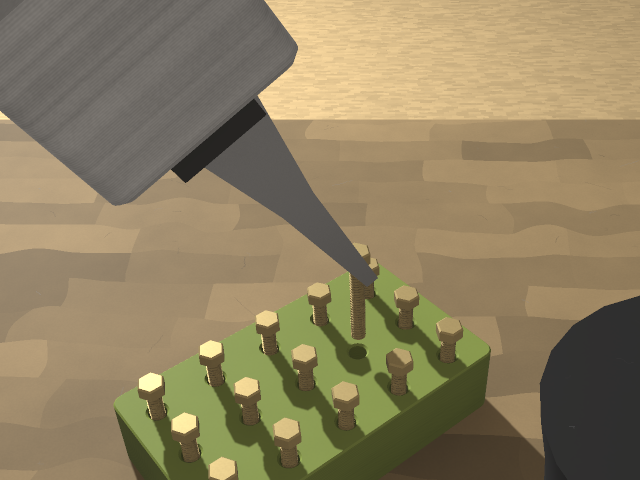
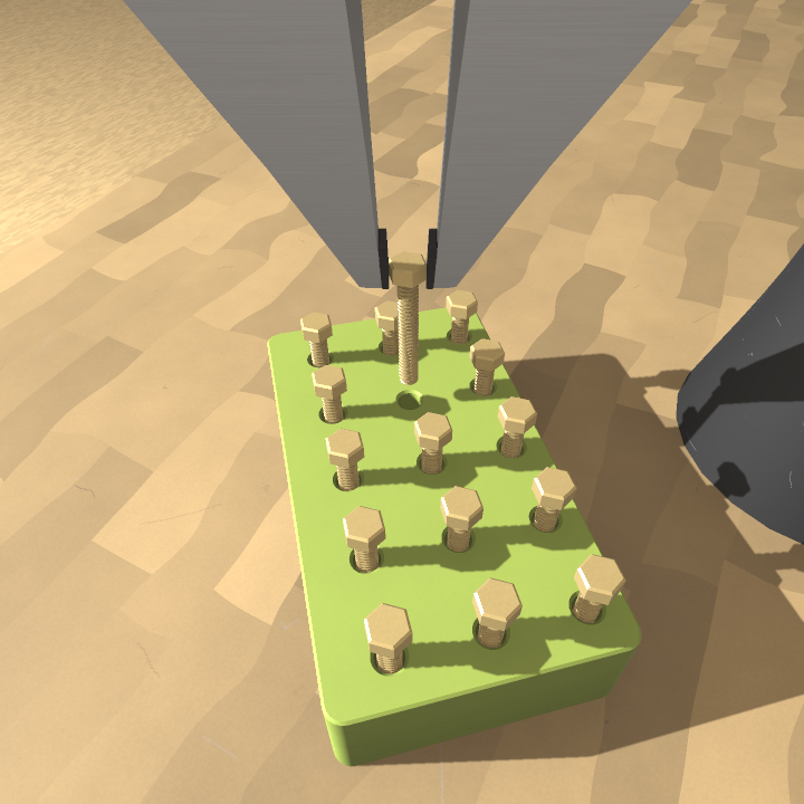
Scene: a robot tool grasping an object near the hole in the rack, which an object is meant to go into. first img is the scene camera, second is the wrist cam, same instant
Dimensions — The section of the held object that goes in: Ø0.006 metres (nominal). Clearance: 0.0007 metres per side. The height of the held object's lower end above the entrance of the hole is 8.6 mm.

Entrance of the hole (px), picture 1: (357, 351)
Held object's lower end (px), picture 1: (358, 335)
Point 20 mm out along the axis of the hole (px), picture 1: (357, 315)
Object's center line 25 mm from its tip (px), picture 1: (357, 287)
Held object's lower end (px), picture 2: (408, 379)
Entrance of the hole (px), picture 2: (409, 399)
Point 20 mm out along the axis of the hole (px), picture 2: (409, 352)
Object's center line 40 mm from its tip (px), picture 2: (407, 270)
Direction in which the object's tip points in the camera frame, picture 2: [0.01, 0.70, 0.72]
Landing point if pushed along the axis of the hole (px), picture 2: (408, 398)
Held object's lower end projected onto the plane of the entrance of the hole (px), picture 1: (358, 350)
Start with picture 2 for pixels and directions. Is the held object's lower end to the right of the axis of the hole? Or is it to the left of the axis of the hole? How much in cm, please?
Left, 0.03 cm
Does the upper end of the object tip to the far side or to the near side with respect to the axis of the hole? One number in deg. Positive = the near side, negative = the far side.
0
